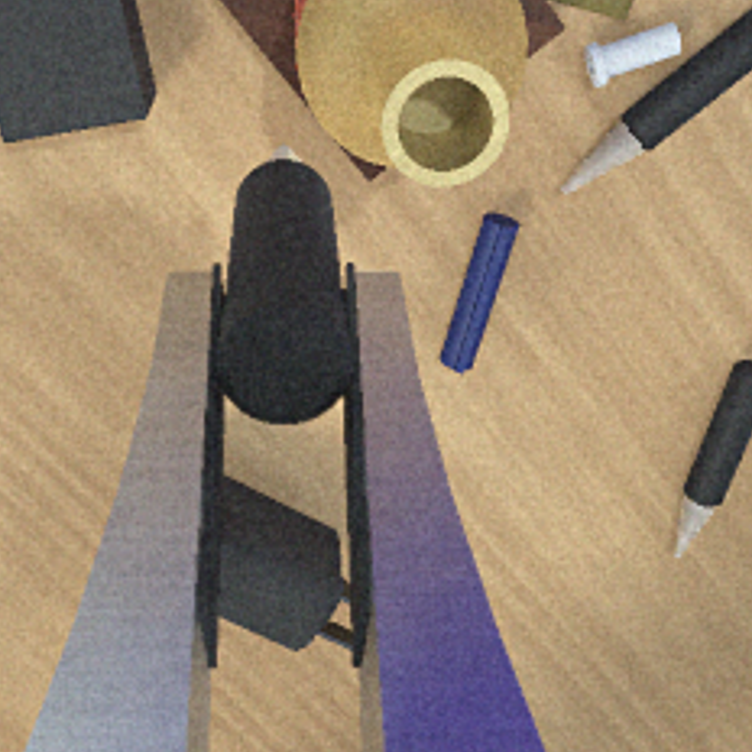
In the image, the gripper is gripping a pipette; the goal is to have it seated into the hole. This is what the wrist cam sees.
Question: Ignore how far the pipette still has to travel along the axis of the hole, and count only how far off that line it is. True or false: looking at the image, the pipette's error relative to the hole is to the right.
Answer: False

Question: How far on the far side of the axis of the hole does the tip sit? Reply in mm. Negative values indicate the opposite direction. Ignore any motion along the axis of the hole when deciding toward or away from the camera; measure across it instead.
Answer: -7.4
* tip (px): (283,151)
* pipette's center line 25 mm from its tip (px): (283,223)
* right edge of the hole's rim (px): (492,112)
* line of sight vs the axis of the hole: 17°
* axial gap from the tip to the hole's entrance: 17.8 mm
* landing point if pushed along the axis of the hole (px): (283,113)
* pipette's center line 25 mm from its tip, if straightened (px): (283,223)
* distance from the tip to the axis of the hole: 22.3 mm
